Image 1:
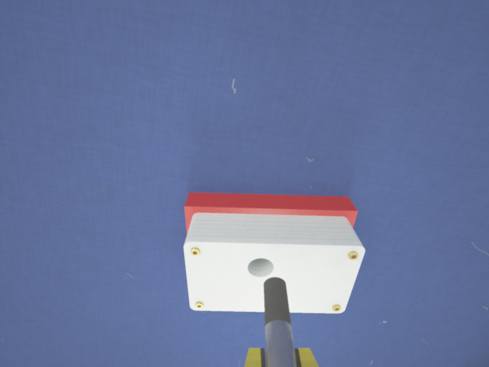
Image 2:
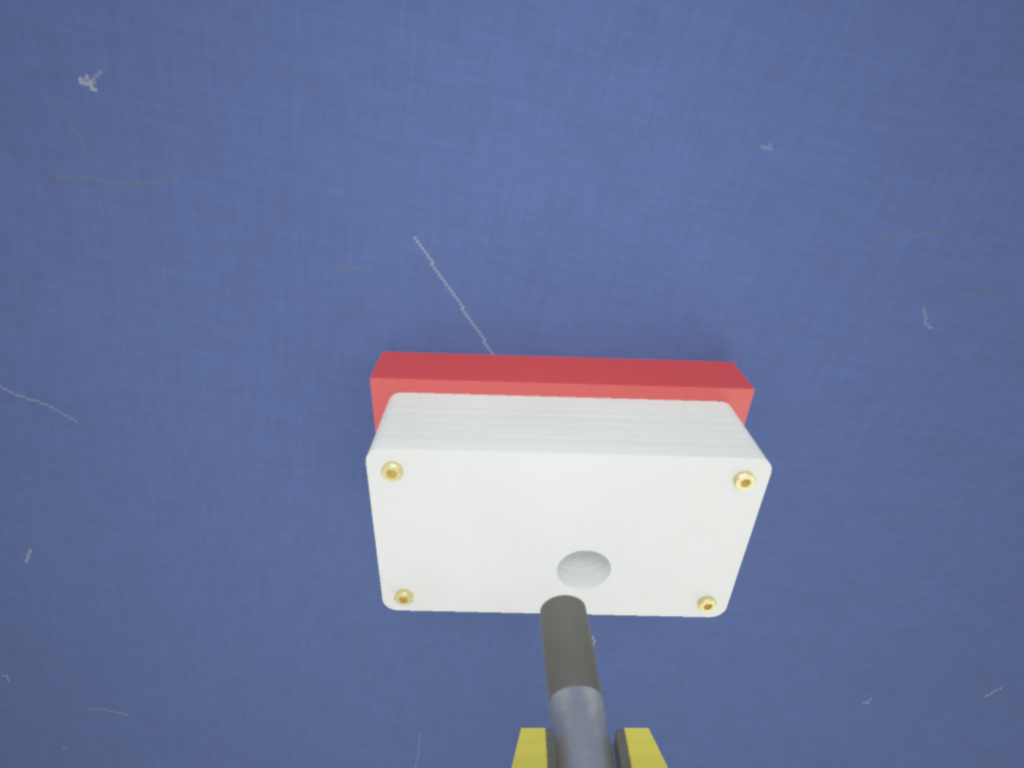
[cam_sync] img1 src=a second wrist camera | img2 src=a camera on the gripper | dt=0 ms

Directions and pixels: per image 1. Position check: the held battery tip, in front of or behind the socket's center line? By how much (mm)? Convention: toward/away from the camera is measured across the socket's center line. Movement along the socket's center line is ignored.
0 mm

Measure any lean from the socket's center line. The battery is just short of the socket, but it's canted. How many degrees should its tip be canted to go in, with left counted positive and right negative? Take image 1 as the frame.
+2°

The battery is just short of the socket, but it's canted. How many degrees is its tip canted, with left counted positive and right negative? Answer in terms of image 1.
-2°
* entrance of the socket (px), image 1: (260, 267)
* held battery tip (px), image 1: (274, 284)
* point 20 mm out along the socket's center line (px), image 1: (263, 303)
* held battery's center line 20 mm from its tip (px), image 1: (278, 325)
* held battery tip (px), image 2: (562, 609)
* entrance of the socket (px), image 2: (583, 570)
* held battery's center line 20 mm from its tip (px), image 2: (575, 697)
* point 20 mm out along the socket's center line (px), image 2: (594, 645)
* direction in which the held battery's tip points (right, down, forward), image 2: [-0.04, -0.48, 0.88]
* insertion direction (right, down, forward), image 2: [0.00, -0.48, 0.88]
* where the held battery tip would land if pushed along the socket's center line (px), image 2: (559, 572)
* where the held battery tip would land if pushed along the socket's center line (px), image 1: (272, 266)

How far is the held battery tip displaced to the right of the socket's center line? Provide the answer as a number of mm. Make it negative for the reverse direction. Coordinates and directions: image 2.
-6

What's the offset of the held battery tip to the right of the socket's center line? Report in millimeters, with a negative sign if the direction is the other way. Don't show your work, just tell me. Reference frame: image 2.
-6
